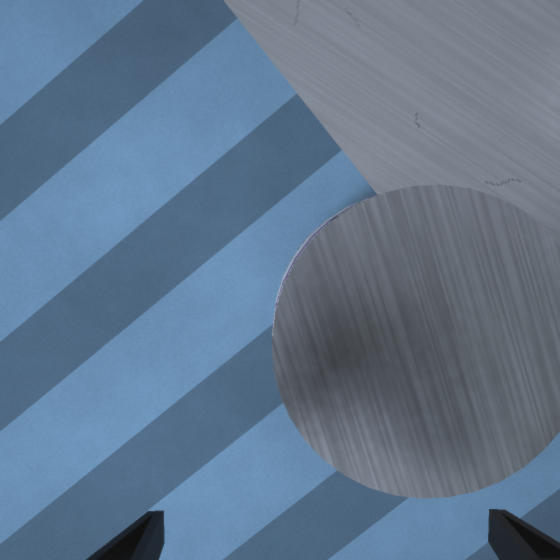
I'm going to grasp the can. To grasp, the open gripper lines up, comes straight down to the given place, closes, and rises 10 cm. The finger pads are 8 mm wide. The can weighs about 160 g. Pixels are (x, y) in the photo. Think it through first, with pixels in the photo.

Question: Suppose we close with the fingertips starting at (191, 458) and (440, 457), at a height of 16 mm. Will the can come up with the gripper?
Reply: Way in: a finger hits the can at (460, 493).
Answer: No.
